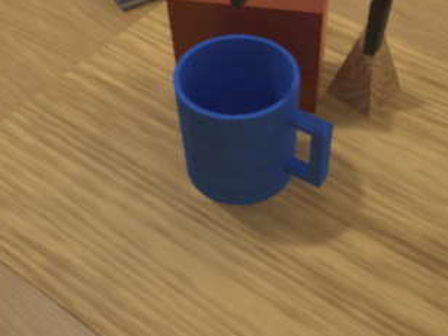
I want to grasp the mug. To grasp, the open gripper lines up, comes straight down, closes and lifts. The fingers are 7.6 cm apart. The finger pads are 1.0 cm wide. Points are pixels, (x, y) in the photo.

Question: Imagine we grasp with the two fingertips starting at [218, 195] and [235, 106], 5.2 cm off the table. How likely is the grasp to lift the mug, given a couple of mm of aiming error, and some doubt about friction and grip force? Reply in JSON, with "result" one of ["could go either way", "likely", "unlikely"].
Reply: {"result": "likely"}
